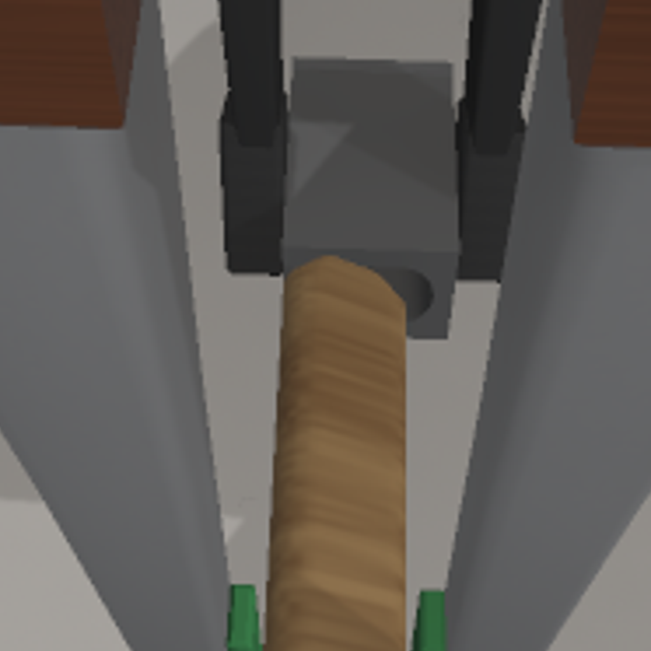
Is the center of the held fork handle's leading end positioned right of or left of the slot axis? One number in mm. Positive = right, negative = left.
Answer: -3.1
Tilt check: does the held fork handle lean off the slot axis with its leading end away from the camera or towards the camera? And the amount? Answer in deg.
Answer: Towards, 2.1°
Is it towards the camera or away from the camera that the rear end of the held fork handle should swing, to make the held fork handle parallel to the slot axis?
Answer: Towards
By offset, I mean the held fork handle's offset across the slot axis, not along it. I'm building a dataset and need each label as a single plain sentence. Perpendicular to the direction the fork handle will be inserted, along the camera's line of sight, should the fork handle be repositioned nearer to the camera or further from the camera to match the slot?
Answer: It should be repositioned further from the camera.
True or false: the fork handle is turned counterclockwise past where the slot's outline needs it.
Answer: False
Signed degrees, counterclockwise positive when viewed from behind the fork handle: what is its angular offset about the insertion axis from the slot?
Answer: -23.1
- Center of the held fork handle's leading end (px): [345, 277]
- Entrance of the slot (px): [368, 295]
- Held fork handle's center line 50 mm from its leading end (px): [336, 612]
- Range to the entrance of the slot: 16.5 cm
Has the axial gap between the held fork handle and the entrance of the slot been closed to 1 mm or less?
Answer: No
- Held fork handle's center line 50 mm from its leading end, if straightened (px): [338, 604]
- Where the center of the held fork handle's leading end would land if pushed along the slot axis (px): [346, 249]
